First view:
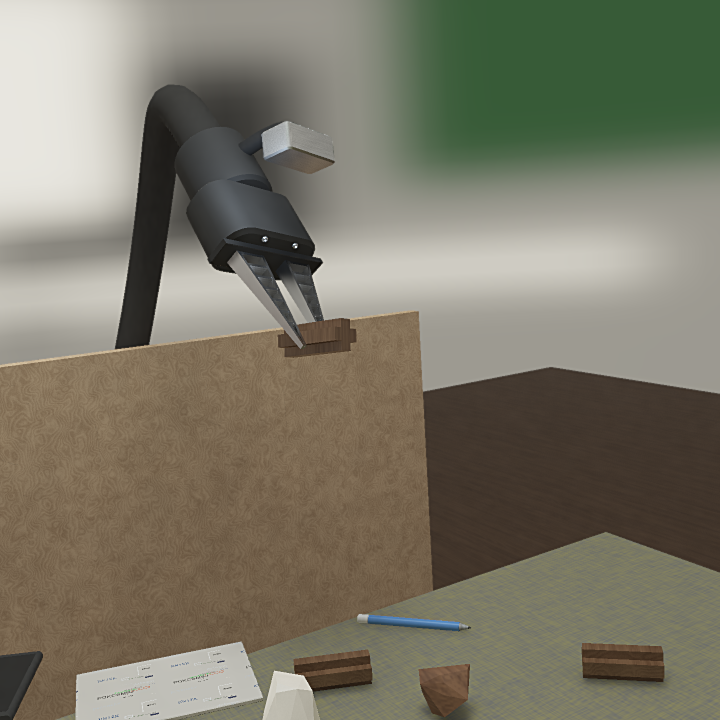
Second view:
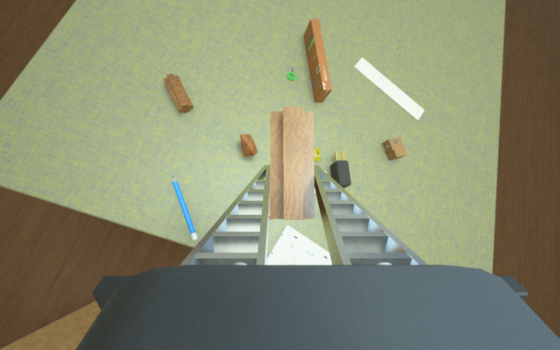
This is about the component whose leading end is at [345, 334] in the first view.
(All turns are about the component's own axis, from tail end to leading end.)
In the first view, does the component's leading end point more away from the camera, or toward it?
toward
